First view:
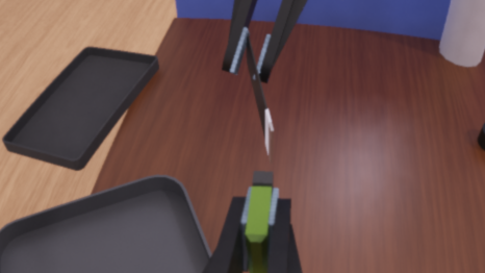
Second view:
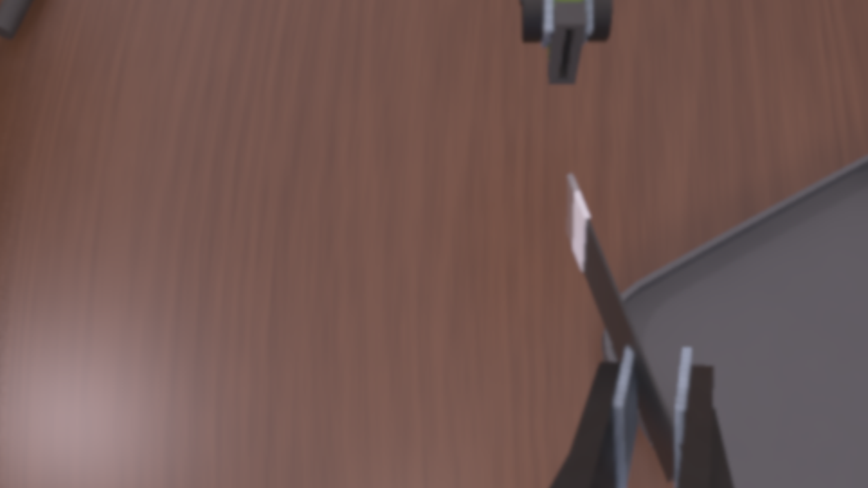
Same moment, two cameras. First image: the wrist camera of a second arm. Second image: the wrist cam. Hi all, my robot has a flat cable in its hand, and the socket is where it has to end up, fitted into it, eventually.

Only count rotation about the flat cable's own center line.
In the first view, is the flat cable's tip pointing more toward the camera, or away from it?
Toward
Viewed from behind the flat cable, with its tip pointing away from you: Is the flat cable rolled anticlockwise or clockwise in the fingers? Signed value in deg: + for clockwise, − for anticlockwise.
10.3
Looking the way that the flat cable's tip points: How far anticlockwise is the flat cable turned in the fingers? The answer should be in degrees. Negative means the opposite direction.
-10.3
